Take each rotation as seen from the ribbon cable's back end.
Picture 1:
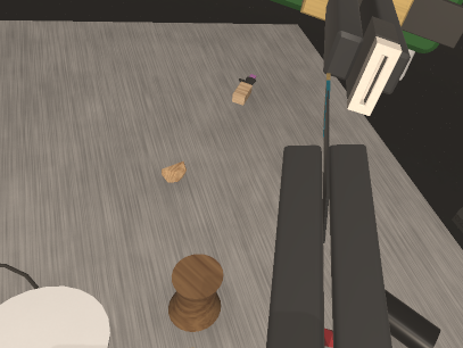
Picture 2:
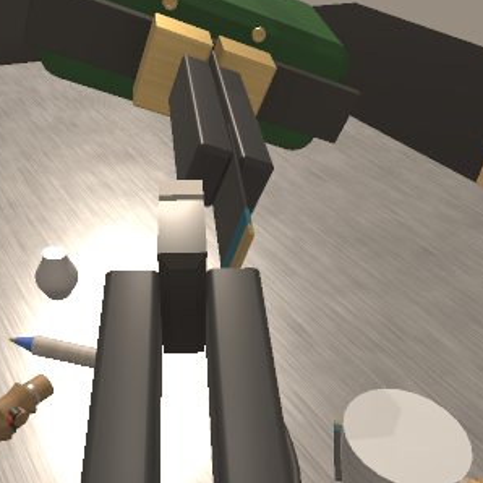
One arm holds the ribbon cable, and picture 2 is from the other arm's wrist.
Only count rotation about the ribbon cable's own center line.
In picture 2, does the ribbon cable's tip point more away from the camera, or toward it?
toward
